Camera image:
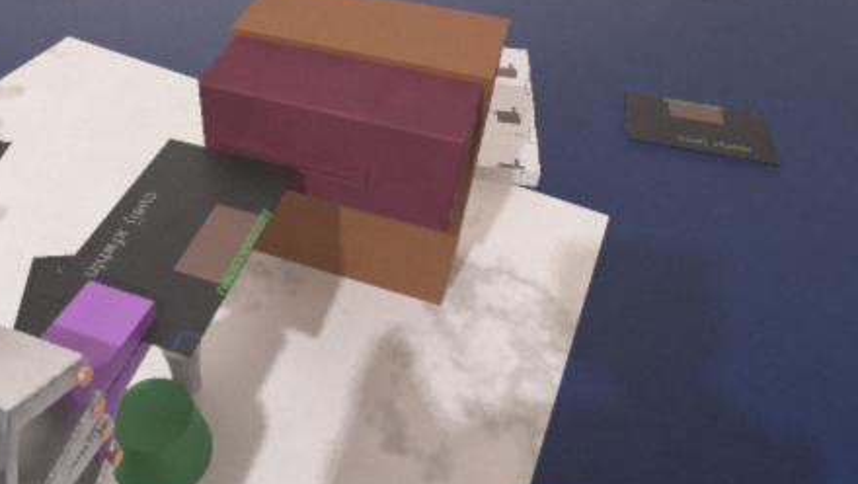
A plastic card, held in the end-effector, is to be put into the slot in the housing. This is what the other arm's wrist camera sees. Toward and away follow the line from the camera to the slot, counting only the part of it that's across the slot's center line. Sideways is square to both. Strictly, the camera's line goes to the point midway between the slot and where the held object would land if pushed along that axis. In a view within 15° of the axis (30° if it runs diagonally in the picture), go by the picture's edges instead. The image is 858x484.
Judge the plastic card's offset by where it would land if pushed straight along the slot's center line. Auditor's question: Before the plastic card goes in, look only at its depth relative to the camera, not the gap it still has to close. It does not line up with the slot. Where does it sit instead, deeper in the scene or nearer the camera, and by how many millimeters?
Deeper in the scene, 10 mm

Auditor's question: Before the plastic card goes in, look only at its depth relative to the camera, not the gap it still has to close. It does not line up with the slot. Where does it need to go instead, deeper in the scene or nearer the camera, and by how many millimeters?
Nearer the camera, 10 mm

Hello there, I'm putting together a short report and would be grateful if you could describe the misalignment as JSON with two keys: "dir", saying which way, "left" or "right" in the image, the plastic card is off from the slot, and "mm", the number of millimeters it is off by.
{"dir": "left", "mm": 21}

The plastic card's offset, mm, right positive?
-21 mm
